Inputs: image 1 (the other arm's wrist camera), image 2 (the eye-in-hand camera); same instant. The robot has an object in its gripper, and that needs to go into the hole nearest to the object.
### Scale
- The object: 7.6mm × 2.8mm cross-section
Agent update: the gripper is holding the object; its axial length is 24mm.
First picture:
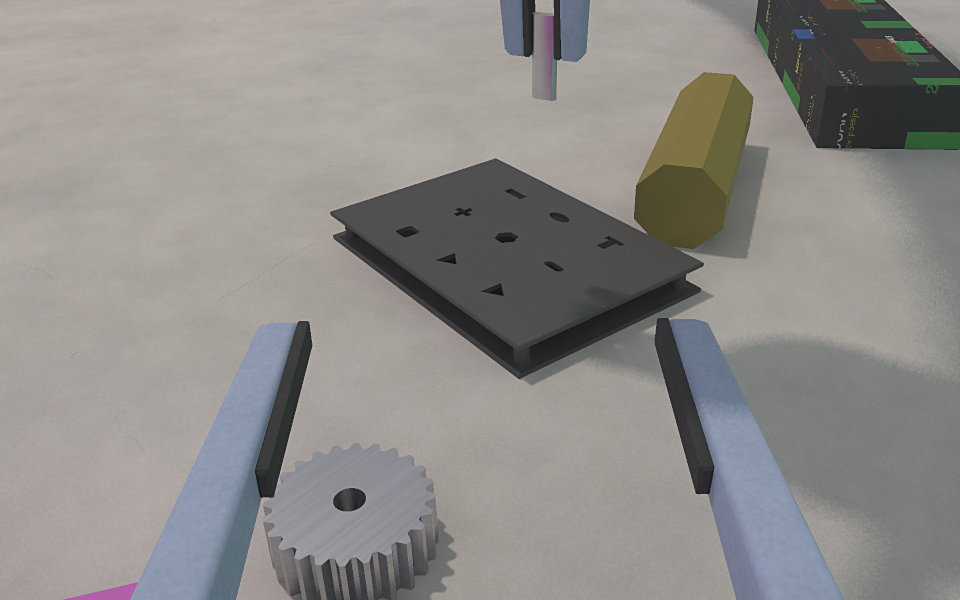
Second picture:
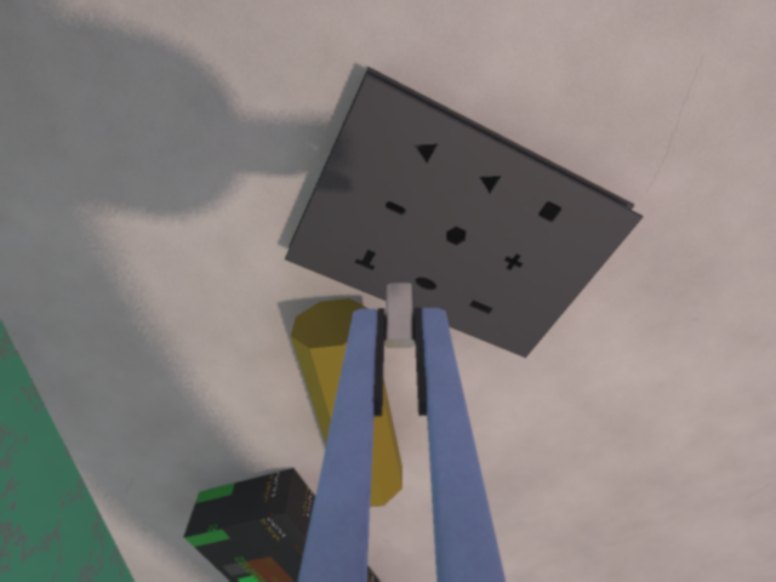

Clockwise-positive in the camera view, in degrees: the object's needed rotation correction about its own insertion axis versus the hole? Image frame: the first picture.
26.9°
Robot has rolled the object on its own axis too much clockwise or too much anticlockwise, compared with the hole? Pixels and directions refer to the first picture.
anticlockwise
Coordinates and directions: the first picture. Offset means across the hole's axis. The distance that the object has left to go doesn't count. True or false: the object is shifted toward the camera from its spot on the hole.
True
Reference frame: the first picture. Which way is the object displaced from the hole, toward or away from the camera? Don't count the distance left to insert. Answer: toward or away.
toward
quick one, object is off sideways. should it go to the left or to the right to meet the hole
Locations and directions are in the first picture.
to the right
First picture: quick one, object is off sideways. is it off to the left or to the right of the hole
to the left
